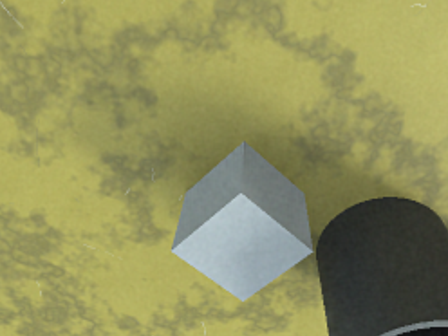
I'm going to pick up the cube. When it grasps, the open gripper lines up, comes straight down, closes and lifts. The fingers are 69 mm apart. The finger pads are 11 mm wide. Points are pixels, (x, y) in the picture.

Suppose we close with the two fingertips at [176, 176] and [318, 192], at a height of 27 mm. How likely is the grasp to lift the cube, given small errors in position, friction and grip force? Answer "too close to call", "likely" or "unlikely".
unlikely
